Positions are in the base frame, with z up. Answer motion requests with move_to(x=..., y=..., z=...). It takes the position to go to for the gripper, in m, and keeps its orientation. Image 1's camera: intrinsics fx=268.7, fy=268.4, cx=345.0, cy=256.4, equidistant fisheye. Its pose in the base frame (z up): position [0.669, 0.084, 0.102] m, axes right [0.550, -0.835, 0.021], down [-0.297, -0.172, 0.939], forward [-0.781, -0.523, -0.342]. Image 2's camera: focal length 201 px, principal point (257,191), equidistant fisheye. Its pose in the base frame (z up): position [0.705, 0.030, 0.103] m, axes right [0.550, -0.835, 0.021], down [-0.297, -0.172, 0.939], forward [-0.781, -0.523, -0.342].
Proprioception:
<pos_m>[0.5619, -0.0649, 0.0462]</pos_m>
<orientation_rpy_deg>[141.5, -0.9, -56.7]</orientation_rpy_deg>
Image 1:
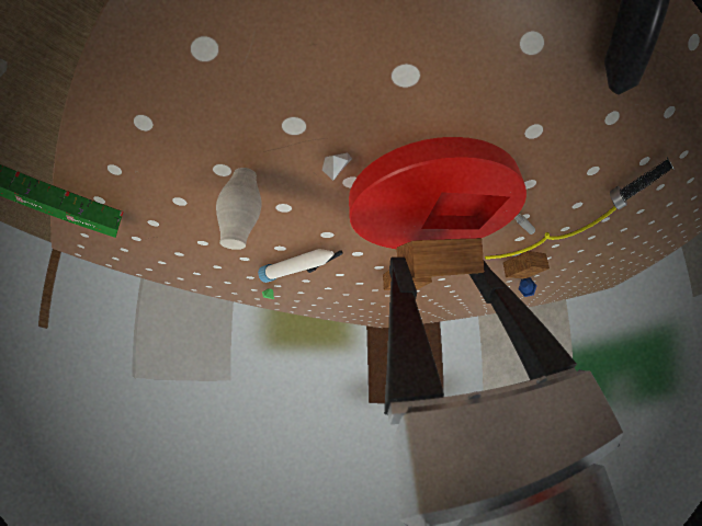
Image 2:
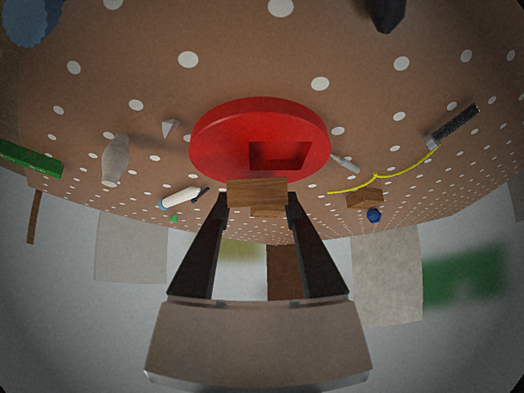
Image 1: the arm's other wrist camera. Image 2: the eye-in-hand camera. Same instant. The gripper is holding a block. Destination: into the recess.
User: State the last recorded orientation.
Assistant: [141.5, -0.9, -56.7]
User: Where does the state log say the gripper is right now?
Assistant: [0.5619, -0.0649, 0.0462]
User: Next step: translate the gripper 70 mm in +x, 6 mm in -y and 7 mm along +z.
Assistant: move_to(x=0.6319, y=-0.0709, z=0.0532)
